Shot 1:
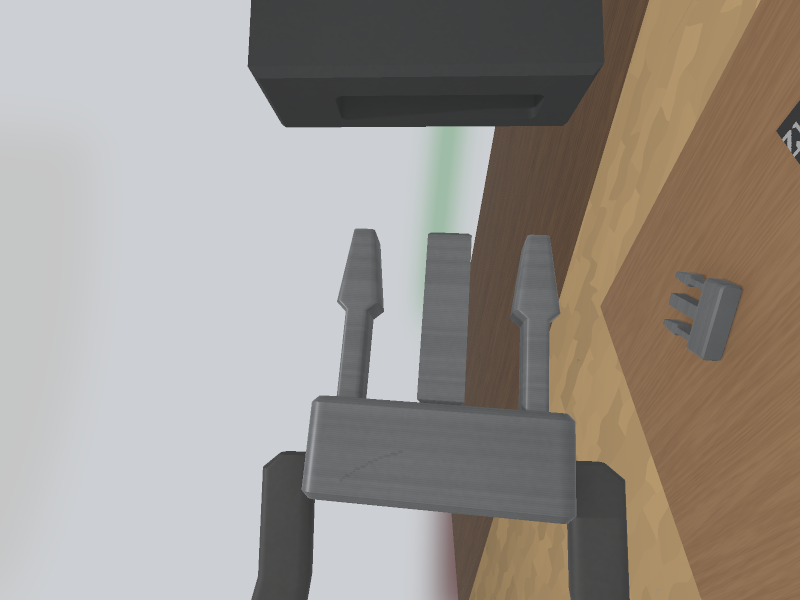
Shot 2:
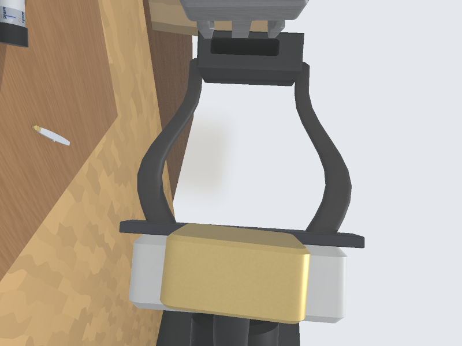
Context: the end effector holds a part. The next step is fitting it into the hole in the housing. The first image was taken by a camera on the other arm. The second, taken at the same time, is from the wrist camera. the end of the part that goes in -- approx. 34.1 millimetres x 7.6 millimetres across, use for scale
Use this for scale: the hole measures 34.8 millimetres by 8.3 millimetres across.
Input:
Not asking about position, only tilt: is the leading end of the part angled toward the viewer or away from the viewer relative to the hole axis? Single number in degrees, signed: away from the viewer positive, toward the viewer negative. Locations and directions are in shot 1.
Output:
7
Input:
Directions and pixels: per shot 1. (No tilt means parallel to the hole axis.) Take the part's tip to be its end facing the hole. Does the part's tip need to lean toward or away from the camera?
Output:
It needs to lean toward the camera.
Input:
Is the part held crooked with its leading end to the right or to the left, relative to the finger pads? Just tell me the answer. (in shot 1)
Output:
right
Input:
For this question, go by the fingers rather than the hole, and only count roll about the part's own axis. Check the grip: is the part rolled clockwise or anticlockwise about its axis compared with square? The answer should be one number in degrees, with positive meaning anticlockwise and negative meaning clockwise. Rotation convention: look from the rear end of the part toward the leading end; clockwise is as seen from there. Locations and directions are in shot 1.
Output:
0
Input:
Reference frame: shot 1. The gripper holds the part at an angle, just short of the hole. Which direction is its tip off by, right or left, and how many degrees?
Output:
Right, 3 degrees
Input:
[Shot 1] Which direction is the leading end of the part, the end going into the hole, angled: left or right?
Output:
right
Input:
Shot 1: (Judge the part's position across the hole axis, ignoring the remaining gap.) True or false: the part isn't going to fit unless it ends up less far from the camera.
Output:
False
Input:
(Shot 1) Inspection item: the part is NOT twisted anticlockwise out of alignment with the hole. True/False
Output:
False
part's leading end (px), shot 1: [449, 240]
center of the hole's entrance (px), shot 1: [438, 107]
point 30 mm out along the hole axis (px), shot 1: [437, 279]
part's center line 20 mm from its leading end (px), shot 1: [443, 362]
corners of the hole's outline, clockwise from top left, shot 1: [334, 96], [546, 94], [534, 118], [342, 120]
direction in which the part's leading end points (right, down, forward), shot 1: [0.08, -0.97, 0.24]
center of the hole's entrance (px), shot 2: [244, 46]
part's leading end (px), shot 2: [239, 28]
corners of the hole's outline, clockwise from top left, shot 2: [210, 37], [279, 39], [278, 56], [210, 53]
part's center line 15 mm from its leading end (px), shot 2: [241, 16]
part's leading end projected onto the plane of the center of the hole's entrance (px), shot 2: [240, 49]
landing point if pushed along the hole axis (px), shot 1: [450, 103]
